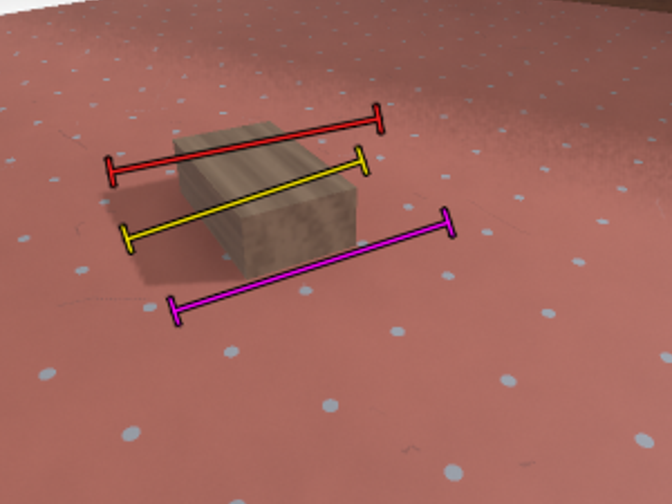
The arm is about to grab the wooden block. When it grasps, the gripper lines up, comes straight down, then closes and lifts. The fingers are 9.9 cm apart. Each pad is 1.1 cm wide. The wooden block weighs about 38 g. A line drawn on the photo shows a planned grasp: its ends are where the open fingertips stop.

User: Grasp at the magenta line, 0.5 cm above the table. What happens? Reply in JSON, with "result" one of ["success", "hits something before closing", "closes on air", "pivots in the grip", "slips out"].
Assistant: {"result": "closes on air"}
